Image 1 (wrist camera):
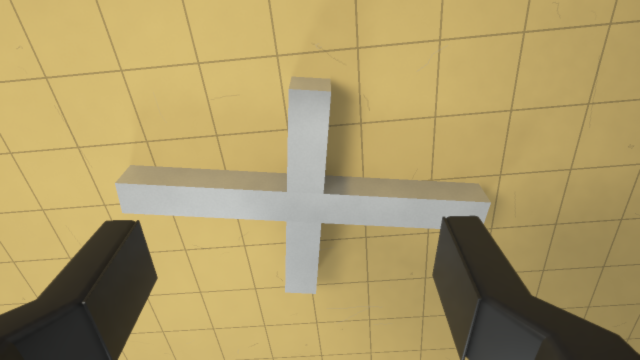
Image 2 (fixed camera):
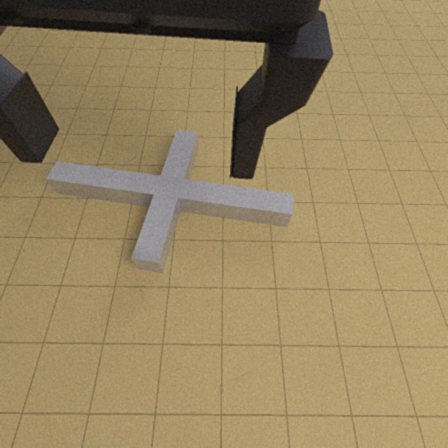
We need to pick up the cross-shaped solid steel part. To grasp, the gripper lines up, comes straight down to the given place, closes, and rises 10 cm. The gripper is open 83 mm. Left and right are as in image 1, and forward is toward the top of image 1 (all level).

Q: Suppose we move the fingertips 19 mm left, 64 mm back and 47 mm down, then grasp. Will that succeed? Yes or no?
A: No
